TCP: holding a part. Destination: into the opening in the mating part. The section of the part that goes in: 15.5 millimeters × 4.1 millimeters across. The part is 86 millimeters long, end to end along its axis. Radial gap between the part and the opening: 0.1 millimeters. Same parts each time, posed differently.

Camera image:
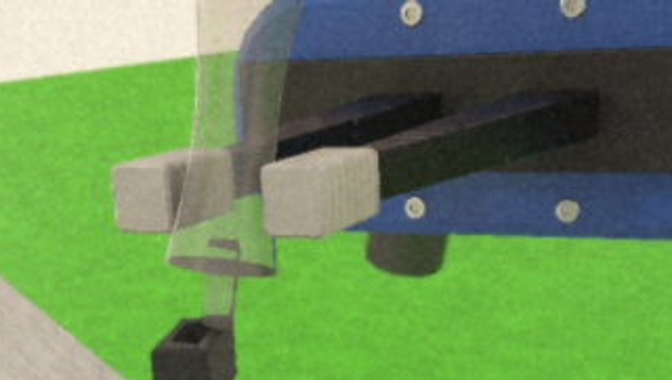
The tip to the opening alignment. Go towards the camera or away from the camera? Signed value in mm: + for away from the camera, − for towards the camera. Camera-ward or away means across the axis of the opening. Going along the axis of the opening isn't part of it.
-2.4
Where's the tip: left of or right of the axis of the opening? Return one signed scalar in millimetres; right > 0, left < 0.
+3.2
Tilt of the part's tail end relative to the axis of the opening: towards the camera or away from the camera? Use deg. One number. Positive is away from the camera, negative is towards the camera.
+2
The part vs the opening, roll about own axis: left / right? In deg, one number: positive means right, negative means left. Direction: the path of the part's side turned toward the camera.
+10
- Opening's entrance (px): (193, 331)
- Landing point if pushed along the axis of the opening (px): (216, 326)
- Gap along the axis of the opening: 0.7 mm

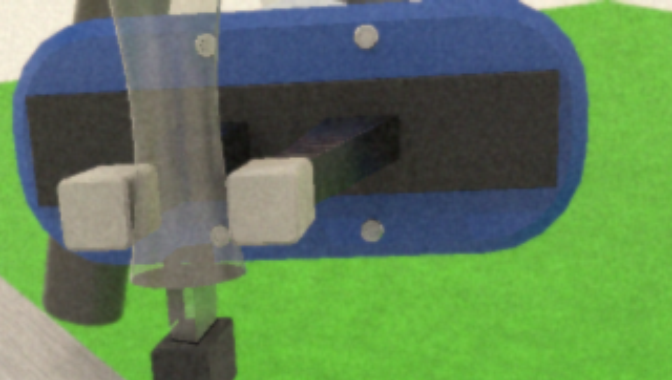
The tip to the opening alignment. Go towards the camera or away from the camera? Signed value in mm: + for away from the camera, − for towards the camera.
0.0
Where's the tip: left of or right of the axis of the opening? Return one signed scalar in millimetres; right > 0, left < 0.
0.0
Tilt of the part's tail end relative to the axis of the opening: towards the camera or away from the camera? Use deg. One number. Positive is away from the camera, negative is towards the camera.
0
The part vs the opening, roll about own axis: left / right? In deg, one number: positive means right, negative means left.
0
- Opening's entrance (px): (193, 331)
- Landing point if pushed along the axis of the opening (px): (193, 331)
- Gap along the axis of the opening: 0.1 mm
